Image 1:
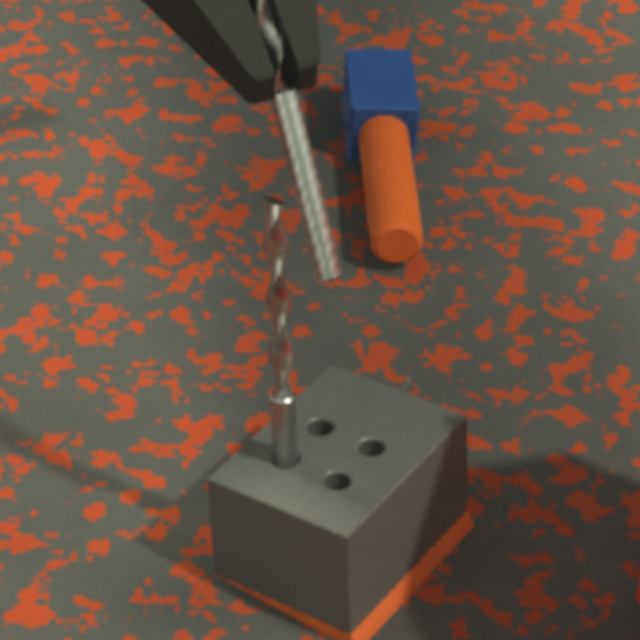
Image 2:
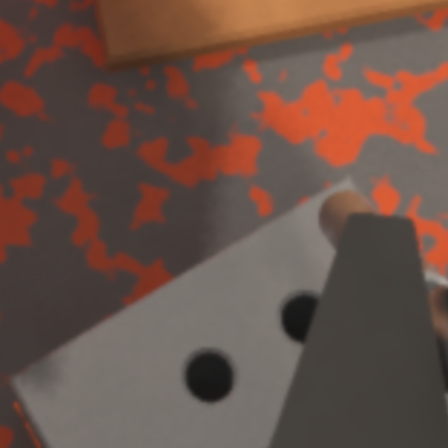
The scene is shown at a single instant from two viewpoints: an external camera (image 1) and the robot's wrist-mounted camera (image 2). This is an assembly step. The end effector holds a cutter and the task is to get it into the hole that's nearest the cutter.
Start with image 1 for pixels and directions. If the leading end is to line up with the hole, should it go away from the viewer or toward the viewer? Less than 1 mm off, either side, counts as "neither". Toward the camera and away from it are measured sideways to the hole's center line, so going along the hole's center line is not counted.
neither
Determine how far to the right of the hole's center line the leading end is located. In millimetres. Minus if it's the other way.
0.0
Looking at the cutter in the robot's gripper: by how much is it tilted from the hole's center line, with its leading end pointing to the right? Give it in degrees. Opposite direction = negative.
+12
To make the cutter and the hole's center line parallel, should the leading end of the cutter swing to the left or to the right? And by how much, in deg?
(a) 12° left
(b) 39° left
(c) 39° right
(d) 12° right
a
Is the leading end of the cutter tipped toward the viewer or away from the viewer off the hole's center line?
toward
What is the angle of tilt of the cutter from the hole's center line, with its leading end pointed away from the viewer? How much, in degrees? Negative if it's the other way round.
-20
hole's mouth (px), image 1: (337, 479)
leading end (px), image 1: (329, 278)
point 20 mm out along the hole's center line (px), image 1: (333, 375)
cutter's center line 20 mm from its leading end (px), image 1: (296, 146)
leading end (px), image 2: (346, 217)
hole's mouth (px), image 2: (305, 318)
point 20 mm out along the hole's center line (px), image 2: (324, 270)
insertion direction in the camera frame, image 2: [0.07, 0.42, 0.90]
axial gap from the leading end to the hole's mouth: 37.6 mm
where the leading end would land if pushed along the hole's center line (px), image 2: (306, 318)
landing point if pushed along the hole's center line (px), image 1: (336, 480)
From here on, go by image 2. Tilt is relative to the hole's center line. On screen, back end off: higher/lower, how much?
Lower, 23°
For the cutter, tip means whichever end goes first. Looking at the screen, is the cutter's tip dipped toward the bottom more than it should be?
No
